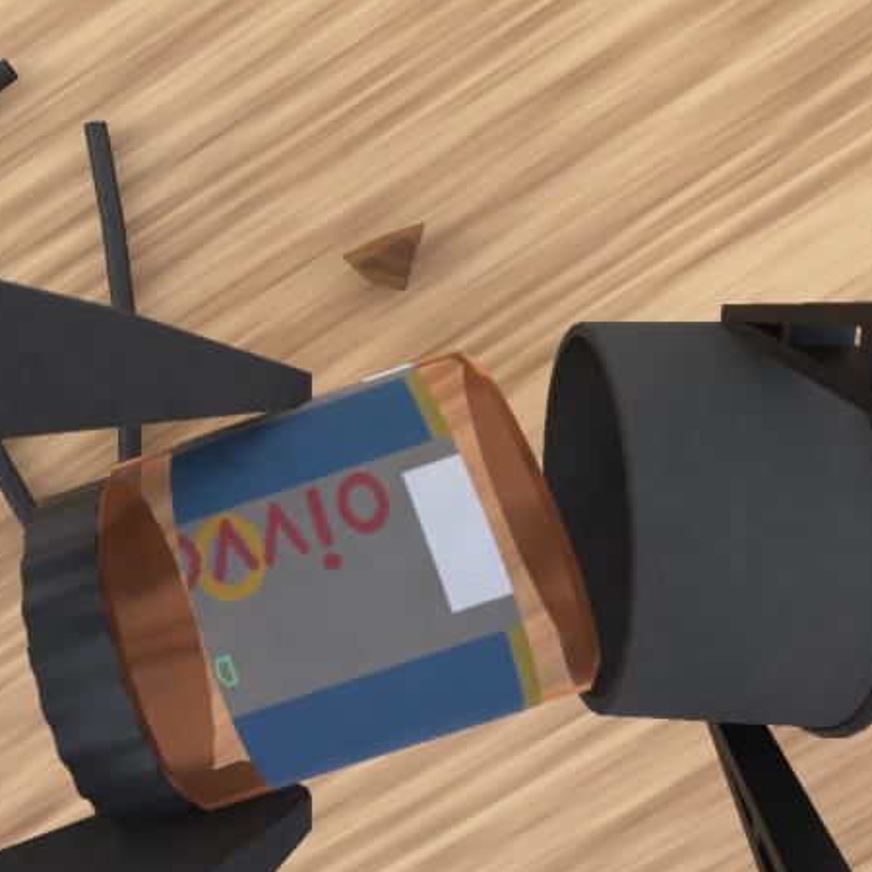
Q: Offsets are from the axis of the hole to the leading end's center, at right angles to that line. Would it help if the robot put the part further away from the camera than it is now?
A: Yes
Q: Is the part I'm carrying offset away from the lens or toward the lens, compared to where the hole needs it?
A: It's offset toward the lens.
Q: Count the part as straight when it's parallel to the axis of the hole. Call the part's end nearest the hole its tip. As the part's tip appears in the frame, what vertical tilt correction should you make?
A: Tip tilted down
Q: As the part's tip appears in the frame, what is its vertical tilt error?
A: Tip tilted up
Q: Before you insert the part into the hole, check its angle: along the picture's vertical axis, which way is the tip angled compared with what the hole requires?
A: Up
